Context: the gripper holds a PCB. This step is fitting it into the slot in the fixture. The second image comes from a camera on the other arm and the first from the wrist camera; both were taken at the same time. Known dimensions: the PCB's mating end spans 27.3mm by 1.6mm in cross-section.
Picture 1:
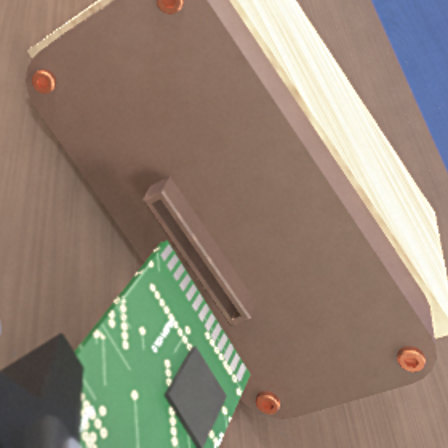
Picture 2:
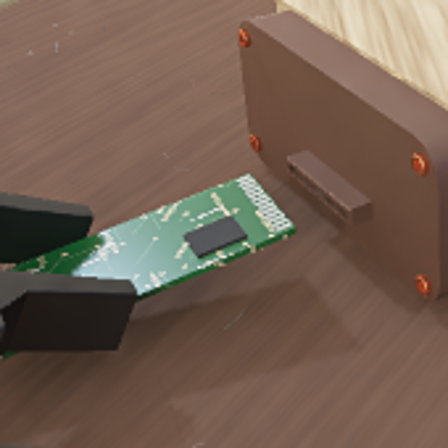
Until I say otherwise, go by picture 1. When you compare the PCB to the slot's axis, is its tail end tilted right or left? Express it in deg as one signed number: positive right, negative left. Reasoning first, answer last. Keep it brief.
Tip at (205, 307)
30 mm back along its center line: (130, 433)
If it were straight, that would be at (163, 444)
The difference has a component of 34.5 px left
At about 7.54 px/mm, that's 34.5 / 7.54 = 4.6 mm
Its tail end leans asin(4.6 / 30) = 9° that way, so its tip points right
Answer: -9
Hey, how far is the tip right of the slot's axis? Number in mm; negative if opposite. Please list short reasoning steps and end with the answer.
Tip at (205, 307), slot at (196, 260)
Gap along the axis ≈ 12.7 mm
Pushed straight in, it lands at (218, 266)
Its miss has a component of 22.7 px right
Scale that way ≈ 5.41 px/mm
Offset = 22.7 / 5.41 = 4.2 mm
Answer: 4.2
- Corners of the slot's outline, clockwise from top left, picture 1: (151, 203), (160, 199), (241, 316), (231, 319)
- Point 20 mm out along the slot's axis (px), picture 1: (172, 327)
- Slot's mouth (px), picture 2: (317, 191)
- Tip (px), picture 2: (273, 201)
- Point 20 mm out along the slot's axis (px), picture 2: (239, 218)
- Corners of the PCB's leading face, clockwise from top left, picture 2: (250, 172), (296, 227), (297, 233), (251, 178)
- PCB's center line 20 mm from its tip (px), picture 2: (188, 236)
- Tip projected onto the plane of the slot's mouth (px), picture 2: (322, 184)
